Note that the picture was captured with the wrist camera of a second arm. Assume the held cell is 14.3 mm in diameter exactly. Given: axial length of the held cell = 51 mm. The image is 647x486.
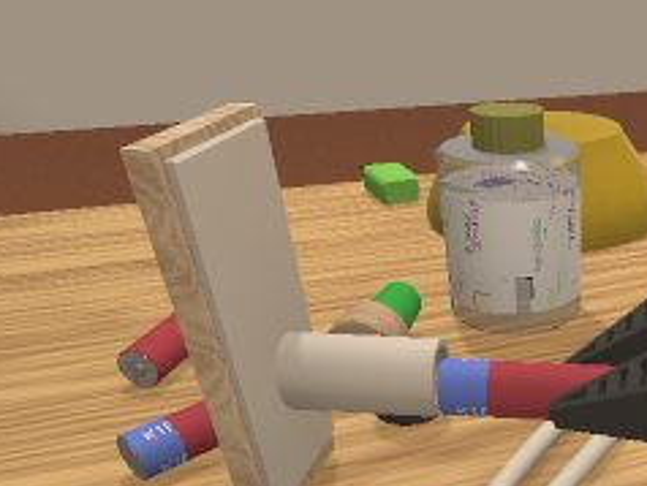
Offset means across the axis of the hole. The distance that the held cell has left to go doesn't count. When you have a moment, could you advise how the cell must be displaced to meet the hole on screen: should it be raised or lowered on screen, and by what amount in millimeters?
Raised, 2 mm

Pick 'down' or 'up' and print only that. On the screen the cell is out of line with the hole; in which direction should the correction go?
up

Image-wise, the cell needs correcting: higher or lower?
Higher
